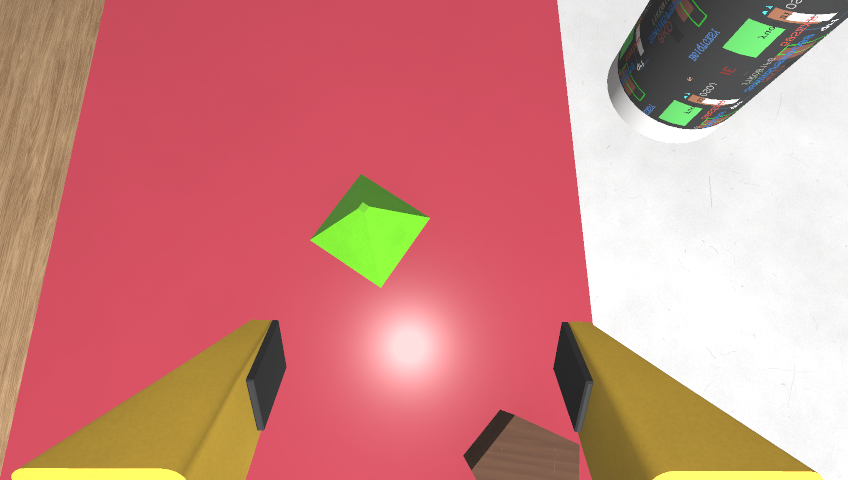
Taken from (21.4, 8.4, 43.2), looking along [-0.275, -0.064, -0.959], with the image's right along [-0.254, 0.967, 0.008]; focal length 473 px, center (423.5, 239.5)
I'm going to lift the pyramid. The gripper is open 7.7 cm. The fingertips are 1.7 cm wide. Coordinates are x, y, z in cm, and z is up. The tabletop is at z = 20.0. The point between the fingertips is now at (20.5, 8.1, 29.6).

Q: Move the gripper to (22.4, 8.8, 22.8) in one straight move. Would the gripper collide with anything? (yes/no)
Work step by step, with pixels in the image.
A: Path of the gripper's tip: (420, 344) to (423, 406)
Height above the table: 9.6 cm to 2.8 cm
After 5.8 cm, a finger hits the pentagonal wooden block at (523, 419).
Answer: yes
